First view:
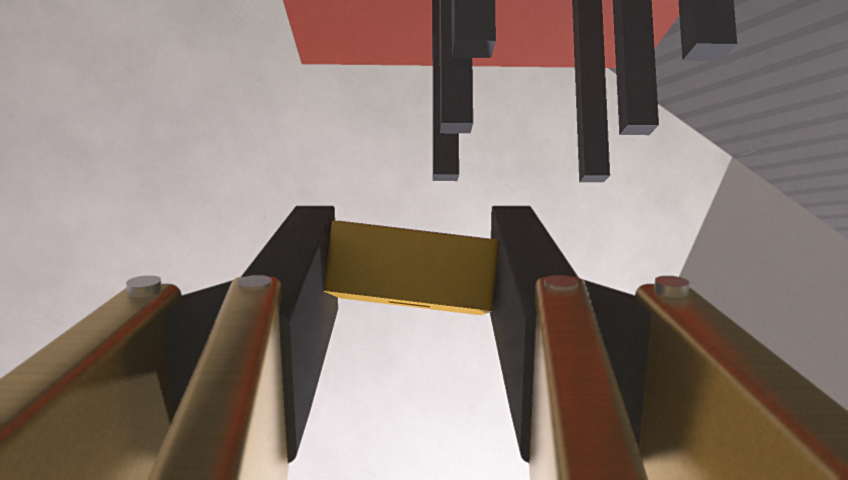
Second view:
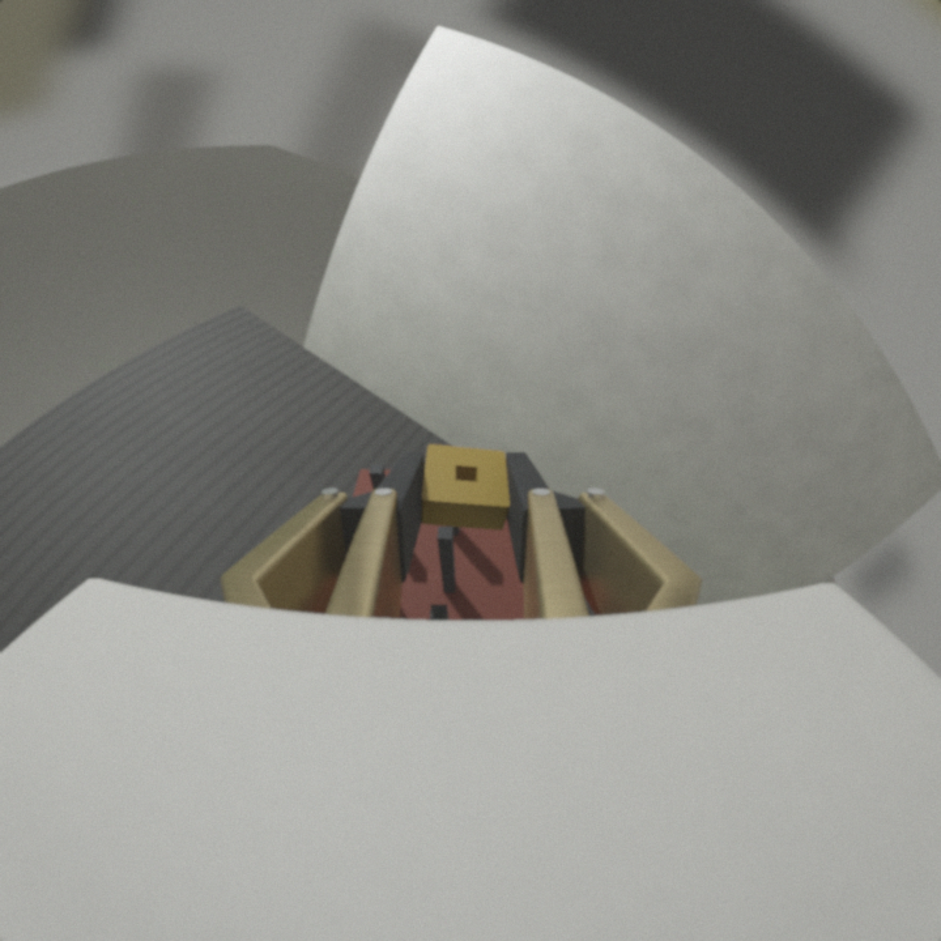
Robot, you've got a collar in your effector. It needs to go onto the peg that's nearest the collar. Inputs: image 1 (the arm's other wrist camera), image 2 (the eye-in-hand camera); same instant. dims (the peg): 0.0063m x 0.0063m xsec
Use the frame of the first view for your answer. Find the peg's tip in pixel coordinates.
(456, 128)
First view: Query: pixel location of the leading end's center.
(416, 239)
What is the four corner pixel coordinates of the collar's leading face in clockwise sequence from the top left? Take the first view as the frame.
(331, 219), (500, 239), (487, 256), (348, 239)
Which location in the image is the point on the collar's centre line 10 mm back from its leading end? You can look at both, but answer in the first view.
(410, 289)
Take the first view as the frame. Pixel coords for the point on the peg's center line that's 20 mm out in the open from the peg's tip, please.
(457, 224)
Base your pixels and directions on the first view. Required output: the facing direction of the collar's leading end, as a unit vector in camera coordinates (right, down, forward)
[0.12, -0.99, 0.12]
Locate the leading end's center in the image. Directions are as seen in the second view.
(462, 497)
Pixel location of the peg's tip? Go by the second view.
(445, 532)
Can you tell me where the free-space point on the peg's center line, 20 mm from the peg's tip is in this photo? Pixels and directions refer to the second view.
(442, 503)
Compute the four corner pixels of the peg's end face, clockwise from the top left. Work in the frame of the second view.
(438, 526), (452, 527), (451, 538), (437, 538)
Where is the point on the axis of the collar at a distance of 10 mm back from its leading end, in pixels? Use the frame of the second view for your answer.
(465, 479)
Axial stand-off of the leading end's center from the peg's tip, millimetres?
23.0 mm
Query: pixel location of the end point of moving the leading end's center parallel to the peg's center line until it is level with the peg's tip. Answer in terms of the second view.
(463, 532)
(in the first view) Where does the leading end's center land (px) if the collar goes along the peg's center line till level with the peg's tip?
(417, 128)
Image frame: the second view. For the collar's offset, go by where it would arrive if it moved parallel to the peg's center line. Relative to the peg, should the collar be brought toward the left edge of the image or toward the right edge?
It should be brought toward the left edge.
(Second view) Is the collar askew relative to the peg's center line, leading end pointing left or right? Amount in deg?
Left, 7 degrees
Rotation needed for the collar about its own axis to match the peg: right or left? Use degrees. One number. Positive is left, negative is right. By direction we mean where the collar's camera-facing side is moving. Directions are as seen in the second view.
+2
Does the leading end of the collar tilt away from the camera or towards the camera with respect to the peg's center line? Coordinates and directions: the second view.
Towards
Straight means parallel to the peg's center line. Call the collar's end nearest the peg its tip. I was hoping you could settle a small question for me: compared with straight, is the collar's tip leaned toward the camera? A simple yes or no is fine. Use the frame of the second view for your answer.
Yes
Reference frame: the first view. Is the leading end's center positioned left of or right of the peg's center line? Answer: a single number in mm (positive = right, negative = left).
-8.0
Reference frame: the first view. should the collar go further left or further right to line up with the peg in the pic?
further right
